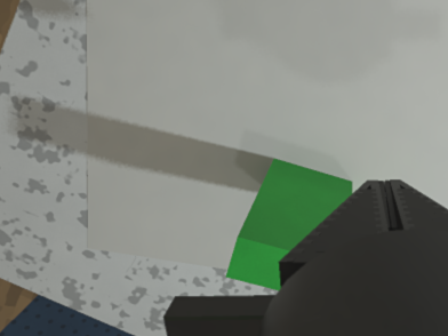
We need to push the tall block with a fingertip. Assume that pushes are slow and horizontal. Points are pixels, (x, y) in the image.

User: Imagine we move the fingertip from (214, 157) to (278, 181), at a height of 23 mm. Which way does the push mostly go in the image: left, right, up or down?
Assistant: right

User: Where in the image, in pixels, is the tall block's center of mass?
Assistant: (300, 220)

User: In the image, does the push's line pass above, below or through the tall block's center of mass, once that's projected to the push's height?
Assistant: Above it

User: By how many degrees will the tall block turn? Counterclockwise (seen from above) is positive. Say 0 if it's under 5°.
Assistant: -28
